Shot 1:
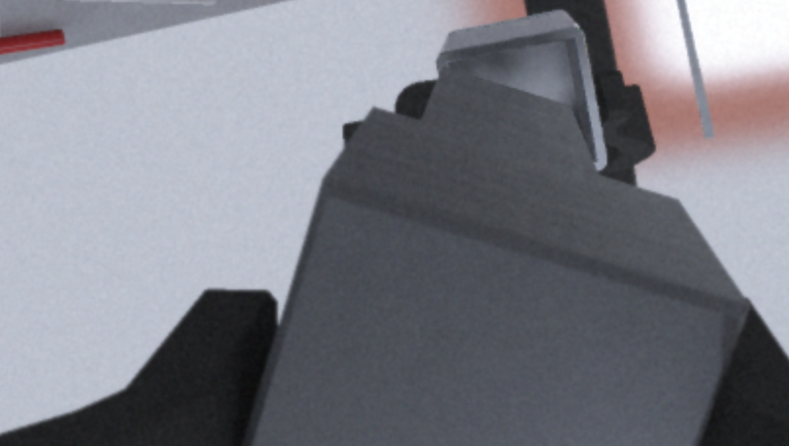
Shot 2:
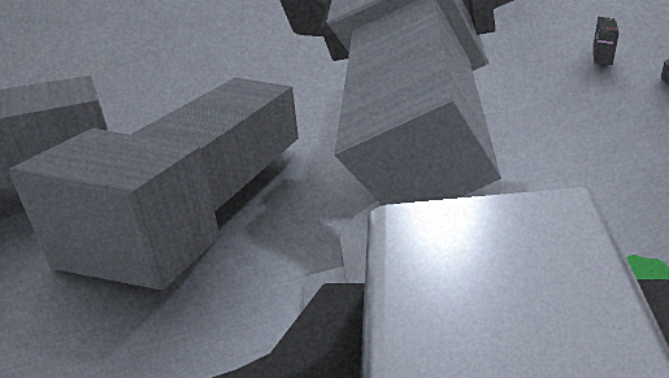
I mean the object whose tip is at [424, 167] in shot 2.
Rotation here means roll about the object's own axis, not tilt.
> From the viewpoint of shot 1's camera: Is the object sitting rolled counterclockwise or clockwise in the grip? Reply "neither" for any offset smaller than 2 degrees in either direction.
clockwise
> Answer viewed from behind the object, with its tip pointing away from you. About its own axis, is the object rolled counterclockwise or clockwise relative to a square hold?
clockwise
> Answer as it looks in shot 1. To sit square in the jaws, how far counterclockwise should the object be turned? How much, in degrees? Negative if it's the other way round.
16.3
